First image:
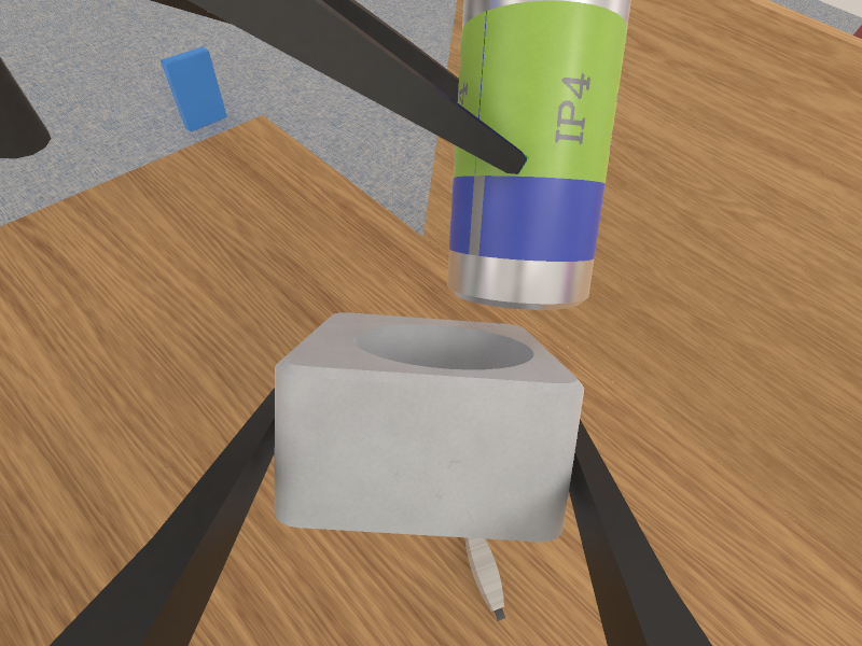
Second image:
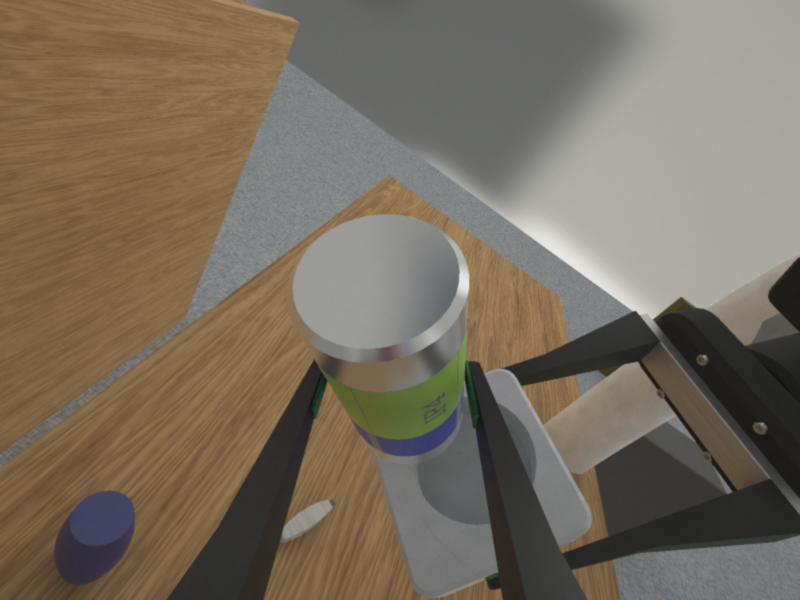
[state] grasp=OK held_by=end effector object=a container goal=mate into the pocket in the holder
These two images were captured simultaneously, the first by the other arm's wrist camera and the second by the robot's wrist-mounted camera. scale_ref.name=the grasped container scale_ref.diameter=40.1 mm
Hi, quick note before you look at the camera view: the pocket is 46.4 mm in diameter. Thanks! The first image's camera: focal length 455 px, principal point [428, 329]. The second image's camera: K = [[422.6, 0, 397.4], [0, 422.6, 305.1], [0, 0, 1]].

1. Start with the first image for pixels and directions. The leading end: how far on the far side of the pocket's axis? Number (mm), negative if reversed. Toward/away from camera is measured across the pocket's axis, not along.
18.6
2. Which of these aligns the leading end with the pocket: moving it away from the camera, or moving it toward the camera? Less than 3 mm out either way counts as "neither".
toward
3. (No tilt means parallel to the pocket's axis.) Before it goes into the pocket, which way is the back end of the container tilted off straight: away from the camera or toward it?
The back end is tilted 4° toward the camera.
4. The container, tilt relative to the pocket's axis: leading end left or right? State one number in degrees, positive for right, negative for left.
1
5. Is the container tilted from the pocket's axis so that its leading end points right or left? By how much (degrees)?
right, 1°
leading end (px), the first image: [515, 295]
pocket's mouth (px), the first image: [443, 343]
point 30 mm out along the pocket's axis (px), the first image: [453, 225]
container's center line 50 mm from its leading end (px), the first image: [534, 108]
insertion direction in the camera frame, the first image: [-0.07, 0.98, 0.20]
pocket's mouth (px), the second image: [471, 455]
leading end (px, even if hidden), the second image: [408, 410]
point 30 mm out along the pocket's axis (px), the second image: [468, 430]
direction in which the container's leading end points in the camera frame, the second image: [0.11, 0.55, 0.82]
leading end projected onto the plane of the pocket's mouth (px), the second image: [413, 421]
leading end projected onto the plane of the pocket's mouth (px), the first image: [510, 335]
